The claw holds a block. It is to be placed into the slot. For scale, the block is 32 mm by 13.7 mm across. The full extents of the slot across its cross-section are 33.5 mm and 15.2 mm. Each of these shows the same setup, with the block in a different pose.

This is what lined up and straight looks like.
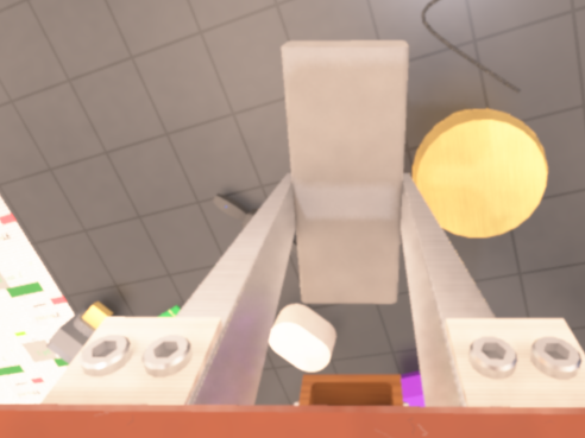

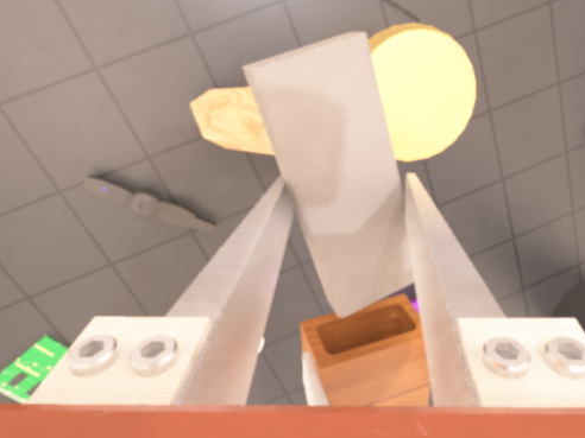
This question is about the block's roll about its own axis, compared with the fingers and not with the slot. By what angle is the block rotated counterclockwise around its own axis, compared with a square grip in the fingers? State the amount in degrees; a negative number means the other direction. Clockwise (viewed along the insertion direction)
+24

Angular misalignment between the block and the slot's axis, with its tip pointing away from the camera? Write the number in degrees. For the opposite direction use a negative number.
+1

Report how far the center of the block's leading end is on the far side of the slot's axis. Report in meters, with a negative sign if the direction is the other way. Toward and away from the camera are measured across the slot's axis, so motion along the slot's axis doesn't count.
+0.005

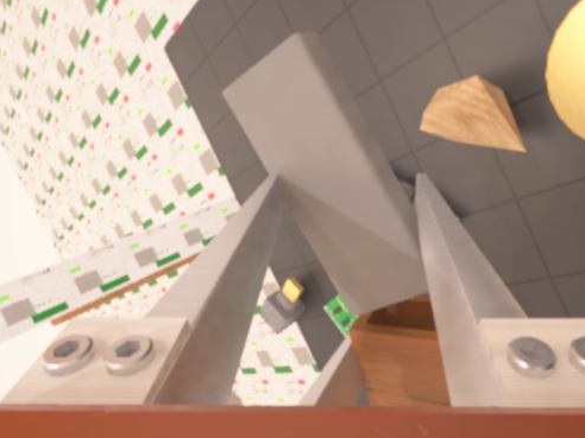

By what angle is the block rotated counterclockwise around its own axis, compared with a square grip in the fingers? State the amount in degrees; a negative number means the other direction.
-24

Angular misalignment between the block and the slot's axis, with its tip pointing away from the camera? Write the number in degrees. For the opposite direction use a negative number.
-11

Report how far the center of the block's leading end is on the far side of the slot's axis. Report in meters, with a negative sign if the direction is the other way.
-0.002

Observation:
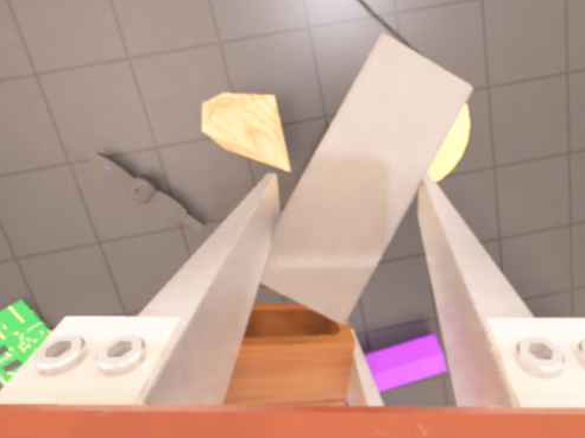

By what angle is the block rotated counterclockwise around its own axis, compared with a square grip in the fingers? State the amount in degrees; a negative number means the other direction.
+8

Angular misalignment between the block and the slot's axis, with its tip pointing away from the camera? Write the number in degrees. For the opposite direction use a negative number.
-18

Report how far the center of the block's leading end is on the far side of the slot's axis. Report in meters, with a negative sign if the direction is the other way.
-0.010

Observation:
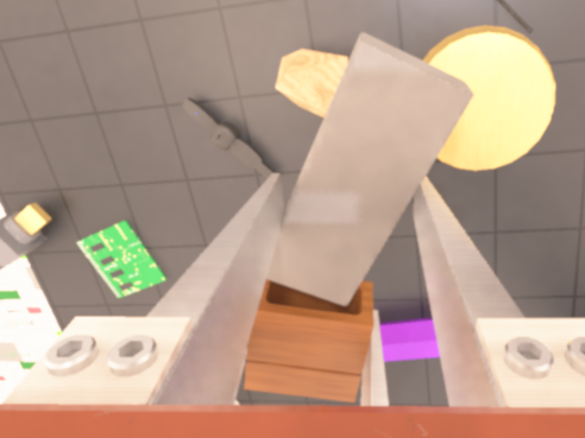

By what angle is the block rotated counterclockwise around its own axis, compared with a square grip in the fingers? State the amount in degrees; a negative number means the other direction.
-1

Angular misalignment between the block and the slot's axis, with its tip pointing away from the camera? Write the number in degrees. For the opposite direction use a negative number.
+3

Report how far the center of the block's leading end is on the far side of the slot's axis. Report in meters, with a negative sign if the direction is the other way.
+0.001

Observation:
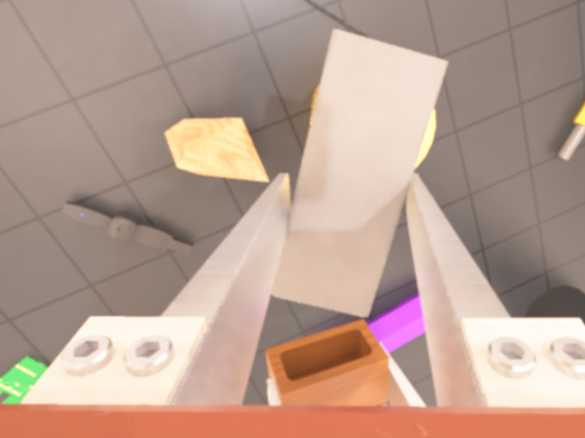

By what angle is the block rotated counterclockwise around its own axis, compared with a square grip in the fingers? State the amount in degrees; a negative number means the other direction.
+1

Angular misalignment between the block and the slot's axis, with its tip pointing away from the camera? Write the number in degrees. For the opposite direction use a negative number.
-9

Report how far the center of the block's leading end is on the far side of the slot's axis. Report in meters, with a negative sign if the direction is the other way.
-0.007

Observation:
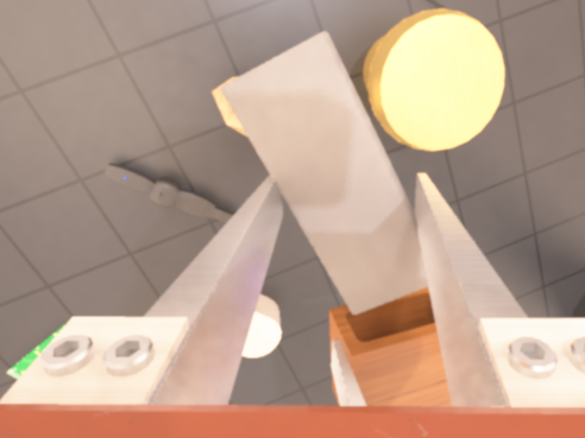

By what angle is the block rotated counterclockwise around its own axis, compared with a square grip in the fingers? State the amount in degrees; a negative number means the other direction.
-1

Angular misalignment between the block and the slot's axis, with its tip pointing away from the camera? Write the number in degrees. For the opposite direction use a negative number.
-3

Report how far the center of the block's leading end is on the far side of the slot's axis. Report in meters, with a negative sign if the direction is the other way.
+0.002
